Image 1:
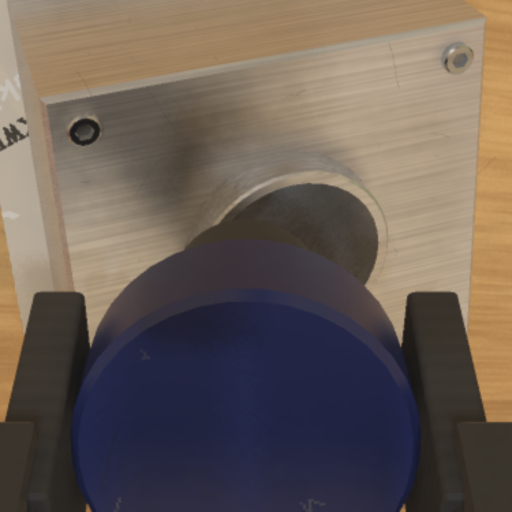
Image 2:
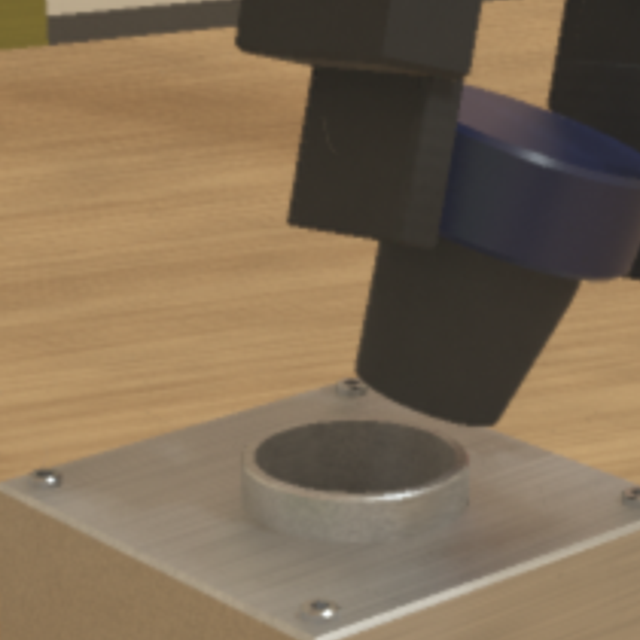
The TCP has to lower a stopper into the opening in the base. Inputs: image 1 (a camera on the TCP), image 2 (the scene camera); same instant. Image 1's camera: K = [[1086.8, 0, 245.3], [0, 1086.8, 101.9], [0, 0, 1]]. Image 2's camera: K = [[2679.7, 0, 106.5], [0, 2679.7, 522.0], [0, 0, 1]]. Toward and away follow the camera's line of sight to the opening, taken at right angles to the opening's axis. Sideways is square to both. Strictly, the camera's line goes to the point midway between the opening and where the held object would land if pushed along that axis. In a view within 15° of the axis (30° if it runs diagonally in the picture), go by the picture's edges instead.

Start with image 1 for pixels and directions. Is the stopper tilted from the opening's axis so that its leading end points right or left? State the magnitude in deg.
right, 12°
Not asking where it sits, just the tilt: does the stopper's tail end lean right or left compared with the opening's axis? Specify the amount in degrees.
left, 12°
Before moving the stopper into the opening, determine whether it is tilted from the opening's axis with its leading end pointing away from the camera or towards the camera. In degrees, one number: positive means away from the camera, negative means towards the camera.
16
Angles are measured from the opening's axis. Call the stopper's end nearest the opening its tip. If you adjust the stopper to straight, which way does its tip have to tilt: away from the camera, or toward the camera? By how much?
Toward the camera, 16 degrees
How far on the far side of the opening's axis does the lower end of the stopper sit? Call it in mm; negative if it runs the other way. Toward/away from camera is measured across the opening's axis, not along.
-7.0
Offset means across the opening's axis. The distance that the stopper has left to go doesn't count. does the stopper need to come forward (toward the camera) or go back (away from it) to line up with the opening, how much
back, 7.0 mm
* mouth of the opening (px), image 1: (294, 262)
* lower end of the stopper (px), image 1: (245, 287)
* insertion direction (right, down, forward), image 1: [-0.30, -0.43, 0.85]
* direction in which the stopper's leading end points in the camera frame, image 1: [0.00, -0.30, 0.96]
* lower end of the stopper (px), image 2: (426, 393)
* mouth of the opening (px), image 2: (354, 455)
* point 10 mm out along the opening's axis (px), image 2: (355, 388)
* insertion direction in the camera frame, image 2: [0.03, 0.92, 0.38]
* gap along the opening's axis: 7.7 mm
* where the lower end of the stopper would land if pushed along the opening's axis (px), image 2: (425, 444)
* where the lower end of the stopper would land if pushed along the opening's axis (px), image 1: (230, 258)
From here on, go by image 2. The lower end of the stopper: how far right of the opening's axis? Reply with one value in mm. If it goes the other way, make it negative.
10.0
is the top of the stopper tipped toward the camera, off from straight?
no
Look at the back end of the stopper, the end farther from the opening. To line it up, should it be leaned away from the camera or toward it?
Toward it
